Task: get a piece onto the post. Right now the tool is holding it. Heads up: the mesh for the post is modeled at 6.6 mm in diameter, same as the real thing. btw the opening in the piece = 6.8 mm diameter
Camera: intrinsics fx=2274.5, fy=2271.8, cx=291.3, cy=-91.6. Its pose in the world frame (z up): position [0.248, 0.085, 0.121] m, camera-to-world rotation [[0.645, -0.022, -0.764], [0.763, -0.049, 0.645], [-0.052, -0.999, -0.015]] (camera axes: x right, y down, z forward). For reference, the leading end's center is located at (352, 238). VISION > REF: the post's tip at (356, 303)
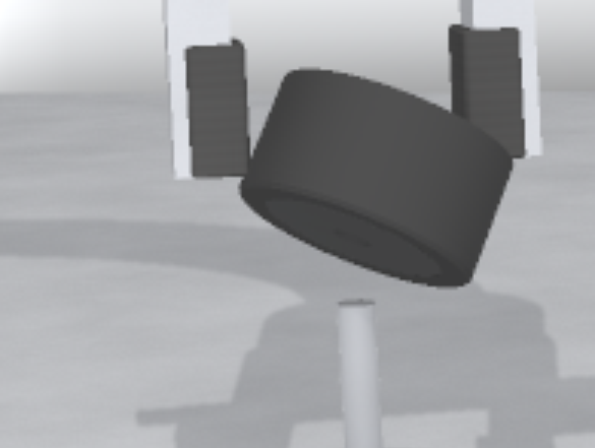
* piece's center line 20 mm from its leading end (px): (393, 133)
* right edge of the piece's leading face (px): (470, 283)
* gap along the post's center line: 11 mm
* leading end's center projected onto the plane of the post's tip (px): (356, 303)
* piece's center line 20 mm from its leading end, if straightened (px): (346, 122)
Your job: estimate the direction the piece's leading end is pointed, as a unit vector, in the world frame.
[-0.01, -0.53, -0.85]
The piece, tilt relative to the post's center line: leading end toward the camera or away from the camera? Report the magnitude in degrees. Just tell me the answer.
toward, 22 deg
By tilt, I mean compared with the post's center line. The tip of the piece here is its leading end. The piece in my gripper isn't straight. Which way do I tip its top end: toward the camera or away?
Toward the camera.
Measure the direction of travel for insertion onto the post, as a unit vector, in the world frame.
[0.00, 0.00, -1.00]
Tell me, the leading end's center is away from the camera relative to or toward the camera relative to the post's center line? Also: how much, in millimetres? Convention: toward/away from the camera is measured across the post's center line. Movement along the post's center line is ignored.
Can't tell exactly from this view: somewhere between 2 mm toward and 10 mm away. A closer look or another angle would help.
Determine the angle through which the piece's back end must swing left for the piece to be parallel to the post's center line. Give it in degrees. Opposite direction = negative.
24
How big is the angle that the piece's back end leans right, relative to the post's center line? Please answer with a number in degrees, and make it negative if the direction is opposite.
24
